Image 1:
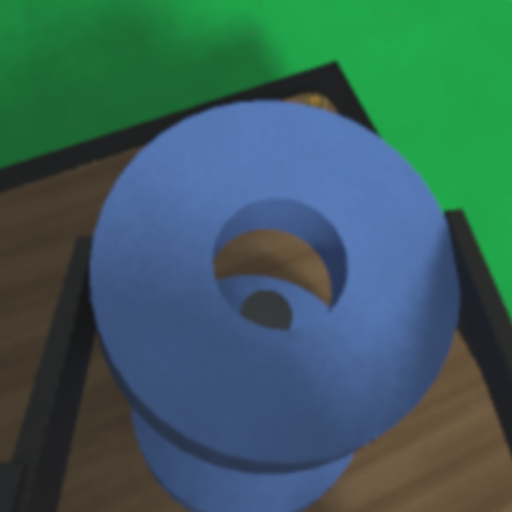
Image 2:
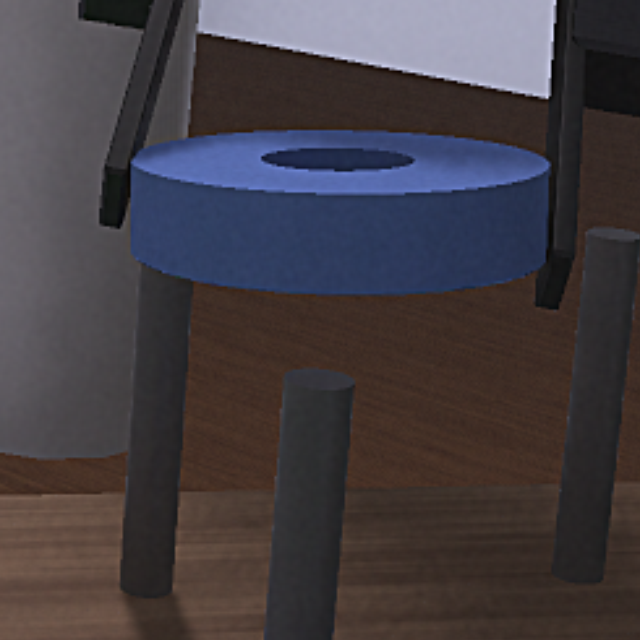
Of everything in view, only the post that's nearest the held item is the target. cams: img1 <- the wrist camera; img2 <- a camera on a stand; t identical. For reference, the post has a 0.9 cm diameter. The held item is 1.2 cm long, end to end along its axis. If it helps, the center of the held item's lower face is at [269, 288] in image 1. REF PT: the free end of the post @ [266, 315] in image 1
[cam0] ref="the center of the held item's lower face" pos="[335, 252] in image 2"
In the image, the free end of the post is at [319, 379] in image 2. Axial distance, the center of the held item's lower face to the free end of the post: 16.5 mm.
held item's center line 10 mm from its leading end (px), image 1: [279, 265]
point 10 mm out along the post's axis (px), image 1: [270, 294]
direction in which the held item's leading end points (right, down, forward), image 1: [-0.16, 0.51, 0.85]
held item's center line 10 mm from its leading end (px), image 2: [337, 174]
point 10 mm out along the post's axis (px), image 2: [325, 303]
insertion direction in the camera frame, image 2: [-0.05, 0.98, 0.21]
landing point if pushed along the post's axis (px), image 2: [325, 376]
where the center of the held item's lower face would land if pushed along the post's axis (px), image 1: [262, 322]
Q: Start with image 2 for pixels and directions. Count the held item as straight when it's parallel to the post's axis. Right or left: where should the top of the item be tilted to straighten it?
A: right
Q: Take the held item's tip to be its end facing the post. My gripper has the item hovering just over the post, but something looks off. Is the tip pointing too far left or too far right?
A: Too far right.
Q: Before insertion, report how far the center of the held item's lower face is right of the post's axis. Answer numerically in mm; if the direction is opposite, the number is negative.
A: 0.8
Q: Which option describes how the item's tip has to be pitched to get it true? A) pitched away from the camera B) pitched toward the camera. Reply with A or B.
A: A
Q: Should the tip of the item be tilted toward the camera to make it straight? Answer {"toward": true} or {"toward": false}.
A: {"toward": false}
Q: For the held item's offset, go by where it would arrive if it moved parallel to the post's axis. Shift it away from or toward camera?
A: Toward
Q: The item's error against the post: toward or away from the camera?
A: Away
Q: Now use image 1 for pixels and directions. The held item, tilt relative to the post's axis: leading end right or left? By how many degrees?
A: 4 degrees left
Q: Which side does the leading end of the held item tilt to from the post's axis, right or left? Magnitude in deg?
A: 4 degrees left
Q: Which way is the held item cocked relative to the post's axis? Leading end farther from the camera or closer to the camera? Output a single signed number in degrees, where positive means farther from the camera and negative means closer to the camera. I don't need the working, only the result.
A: 1
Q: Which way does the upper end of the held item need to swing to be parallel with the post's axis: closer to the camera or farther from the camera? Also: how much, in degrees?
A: 1 degree farther
